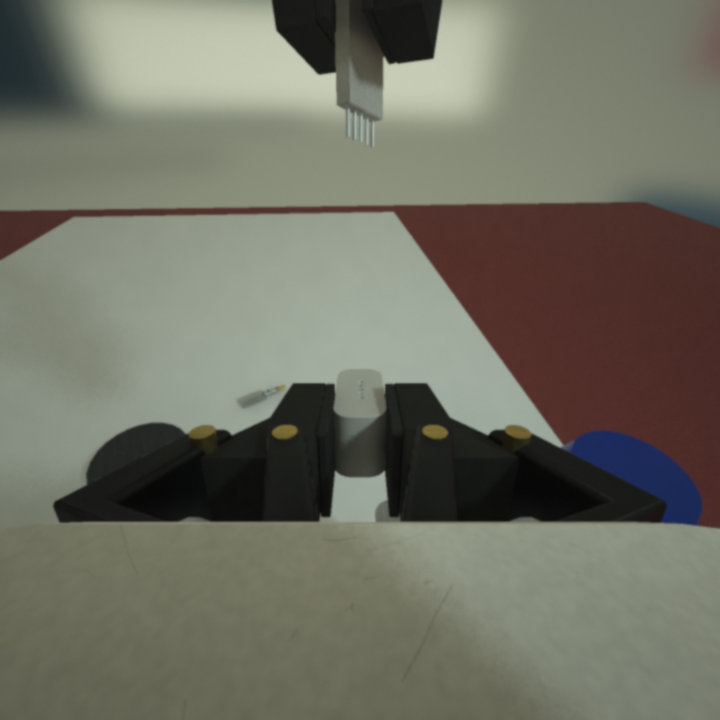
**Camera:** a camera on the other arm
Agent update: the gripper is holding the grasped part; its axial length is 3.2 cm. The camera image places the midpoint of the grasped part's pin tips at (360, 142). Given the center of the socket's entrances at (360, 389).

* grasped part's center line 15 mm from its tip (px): (360, 64)
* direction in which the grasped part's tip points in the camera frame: [0.00, 0.95, 0.31]
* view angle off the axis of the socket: 66.8 degrees
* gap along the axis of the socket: 59 mm
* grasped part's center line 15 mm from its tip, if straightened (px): (361, 64)
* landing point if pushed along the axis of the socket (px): (360, 378)
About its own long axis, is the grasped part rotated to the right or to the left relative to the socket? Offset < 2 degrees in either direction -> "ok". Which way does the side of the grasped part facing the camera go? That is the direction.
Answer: left
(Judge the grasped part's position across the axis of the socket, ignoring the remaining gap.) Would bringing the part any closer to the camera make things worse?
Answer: No
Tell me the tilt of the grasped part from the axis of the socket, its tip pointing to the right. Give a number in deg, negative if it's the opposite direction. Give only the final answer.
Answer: 0.1
